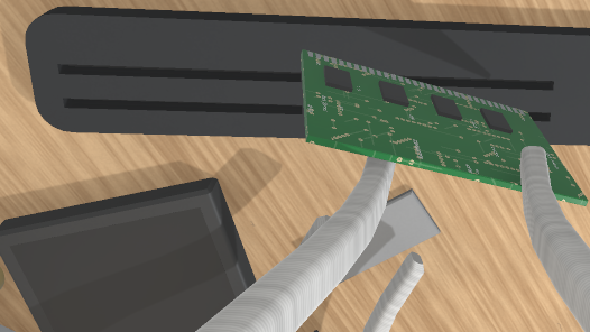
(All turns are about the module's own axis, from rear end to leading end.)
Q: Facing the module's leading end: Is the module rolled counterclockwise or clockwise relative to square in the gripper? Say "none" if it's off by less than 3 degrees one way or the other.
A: counterclockwise

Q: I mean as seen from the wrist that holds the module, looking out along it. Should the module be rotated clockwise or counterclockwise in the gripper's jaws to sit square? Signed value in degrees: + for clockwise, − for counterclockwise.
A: -18.4

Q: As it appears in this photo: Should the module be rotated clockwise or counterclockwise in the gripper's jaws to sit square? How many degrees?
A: counterclockwise, 18.4 degrees
